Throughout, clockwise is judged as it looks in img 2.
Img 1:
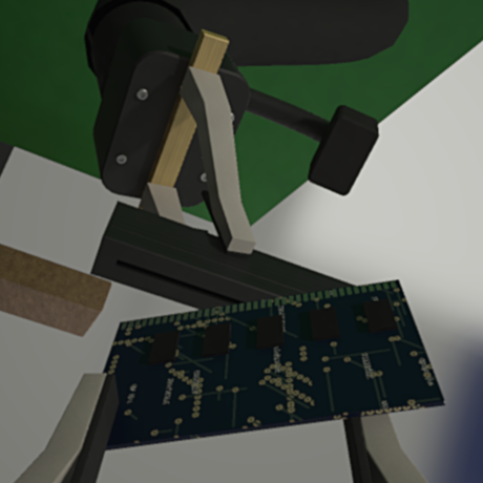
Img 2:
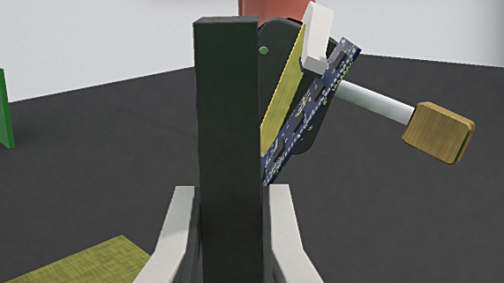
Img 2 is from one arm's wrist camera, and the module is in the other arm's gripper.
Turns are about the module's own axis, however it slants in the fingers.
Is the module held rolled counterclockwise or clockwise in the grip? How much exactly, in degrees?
Clockwise, 10 deg
